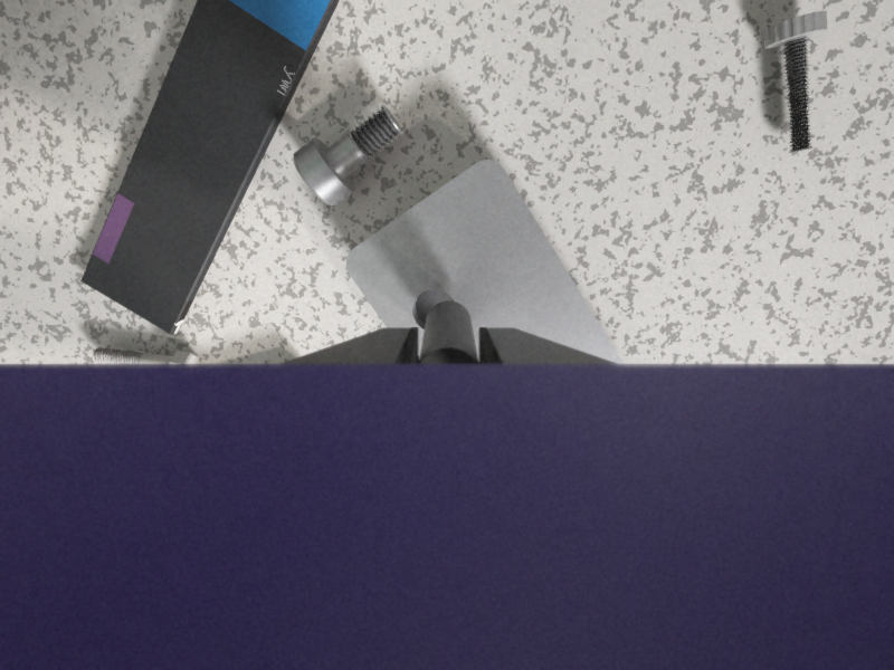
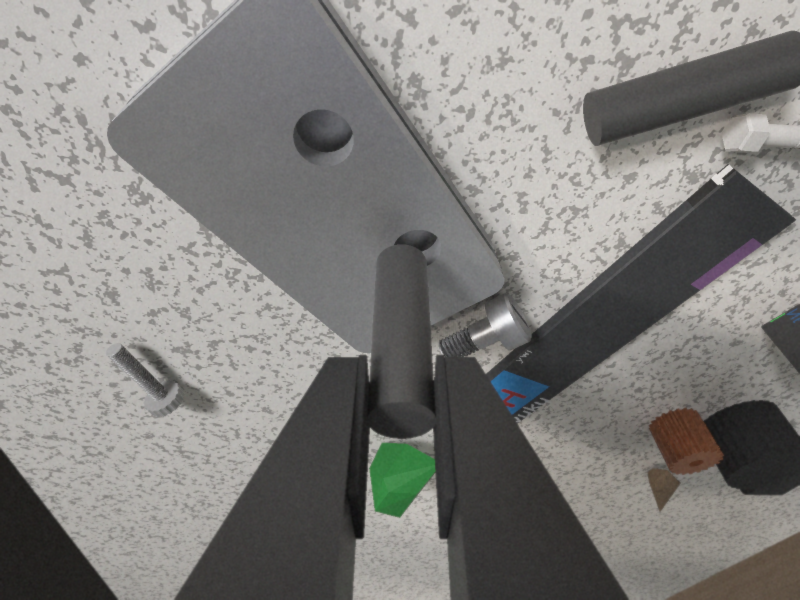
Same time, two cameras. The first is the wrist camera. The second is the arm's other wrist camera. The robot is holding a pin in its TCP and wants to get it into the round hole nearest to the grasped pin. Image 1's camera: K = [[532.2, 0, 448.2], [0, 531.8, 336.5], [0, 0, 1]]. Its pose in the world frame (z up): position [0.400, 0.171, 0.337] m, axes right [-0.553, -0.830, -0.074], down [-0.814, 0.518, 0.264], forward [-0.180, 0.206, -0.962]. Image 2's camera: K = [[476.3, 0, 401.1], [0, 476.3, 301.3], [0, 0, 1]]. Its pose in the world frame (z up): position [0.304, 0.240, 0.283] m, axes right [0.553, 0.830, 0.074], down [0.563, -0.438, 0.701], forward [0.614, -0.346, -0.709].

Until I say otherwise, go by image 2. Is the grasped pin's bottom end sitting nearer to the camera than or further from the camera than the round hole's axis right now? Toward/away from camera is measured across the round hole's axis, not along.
nearer
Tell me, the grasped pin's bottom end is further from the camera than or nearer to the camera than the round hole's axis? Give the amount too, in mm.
2.3 mm nearer
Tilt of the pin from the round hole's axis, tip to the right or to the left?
right
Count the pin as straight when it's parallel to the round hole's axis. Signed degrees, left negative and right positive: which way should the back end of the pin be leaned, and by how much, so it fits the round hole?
+4°
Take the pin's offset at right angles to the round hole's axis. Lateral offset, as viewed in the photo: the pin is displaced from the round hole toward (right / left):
Left
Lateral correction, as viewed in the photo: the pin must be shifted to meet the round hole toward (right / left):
Right
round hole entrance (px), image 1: (434, 311)
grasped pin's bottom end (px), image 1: (448, 323)
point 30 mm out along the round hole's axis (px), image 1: (422, 337)
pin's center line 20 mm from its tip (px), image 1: (448, 342)
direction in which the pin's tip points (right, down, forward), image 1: [0.00, -0.27, 0.96]
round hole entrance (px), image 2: (417, 249)
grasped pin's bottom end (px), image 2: (401, 264)
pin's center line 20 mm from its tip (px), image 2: (401, 320)
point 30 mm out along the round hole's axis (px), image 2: (429, 330)
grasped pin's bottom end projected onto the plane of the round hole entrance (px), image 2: (399, 245)
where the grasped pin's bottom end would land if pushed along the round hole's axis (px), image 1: (450, 316)
